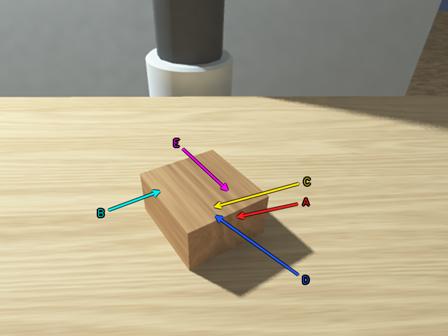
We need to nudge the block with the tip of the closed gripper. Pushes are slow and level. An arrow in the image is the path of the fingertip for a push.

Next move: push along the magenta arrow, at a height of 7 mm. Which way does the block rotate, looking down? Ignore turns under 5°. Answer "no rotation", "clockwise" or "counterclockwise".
clockwise
